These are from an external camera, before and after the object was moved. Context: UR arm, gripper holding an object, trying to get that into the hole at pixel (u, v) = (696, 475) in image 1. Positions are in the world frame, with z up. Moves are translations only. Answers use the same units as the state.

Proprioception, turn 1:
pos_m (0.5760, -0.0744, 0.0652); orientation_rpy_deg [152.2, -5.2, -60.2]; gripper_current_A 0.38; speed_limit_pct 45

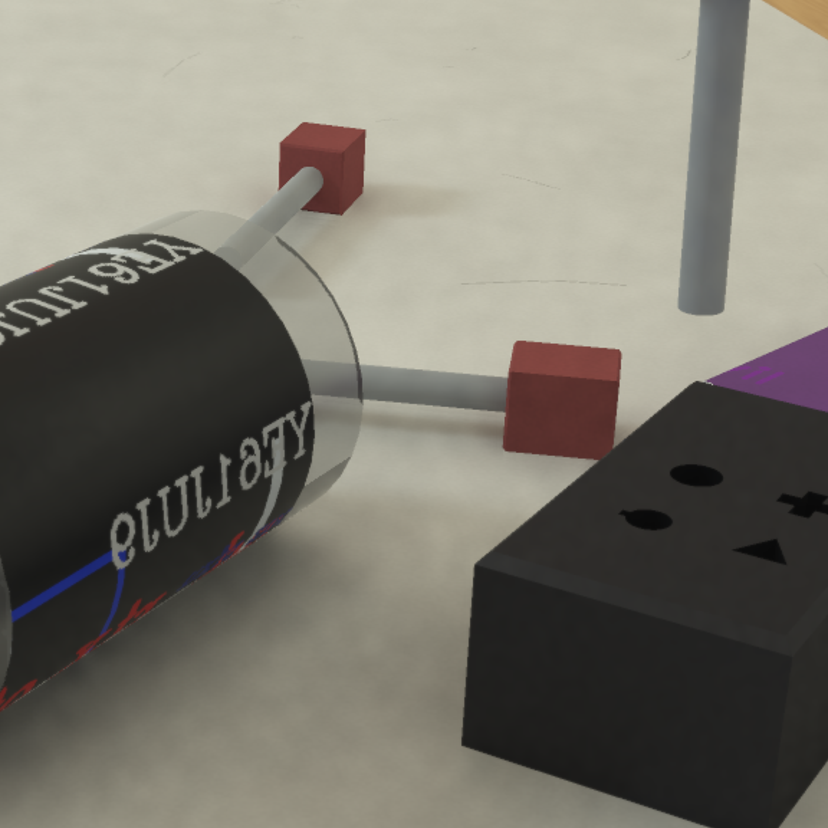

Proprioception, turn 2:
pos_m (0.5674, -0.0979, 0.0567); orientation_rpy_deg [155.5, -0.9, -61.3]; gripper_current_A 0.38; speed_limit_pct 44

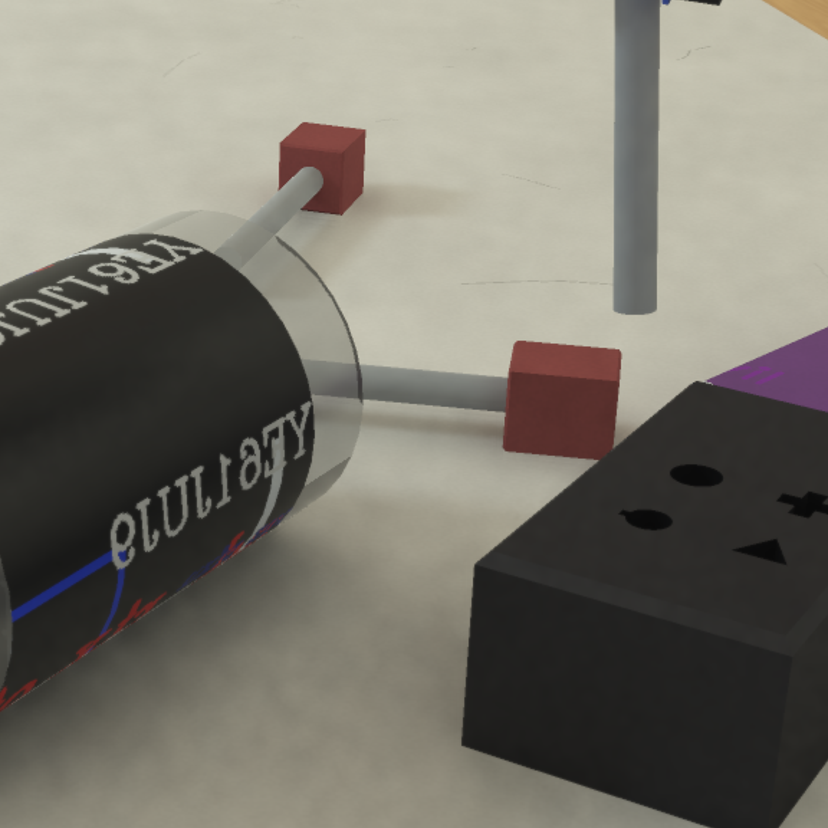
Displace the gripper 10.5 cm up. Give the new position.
(0.5674, -0.0979, 0.1617)
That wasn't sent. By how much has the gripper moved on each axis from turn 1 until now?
(-0.0086, -0.0235, -0.0085)
